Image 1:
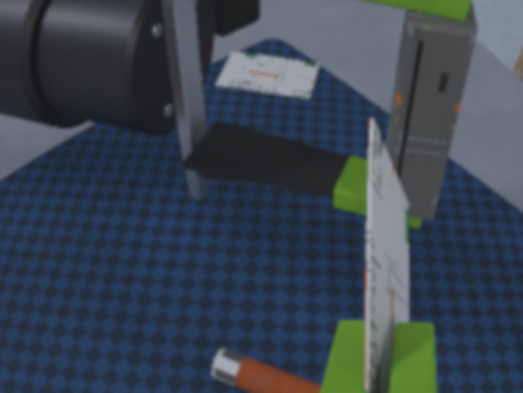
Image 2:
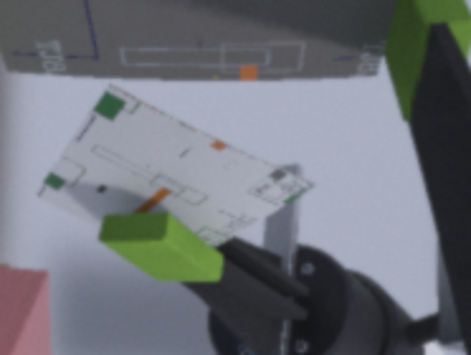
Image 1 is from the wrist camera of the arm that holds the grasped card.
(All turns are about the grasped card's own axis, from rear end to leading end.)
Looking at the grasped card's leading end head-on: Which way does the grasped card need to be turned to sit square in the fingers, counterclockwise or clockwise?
Counterclockwise

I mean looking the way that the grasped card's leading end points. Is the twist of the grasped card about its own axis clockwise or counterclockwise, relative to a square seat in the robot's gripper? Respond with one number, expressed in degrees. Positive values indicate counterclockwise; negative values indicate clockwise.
+8

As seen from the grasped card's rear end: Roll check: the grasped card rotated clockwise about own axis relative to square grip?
No

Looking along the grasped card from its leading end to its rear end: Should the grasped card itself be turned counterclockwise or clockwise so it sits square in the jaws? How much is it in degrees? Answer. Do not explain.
Counterclockwise, 8 deg
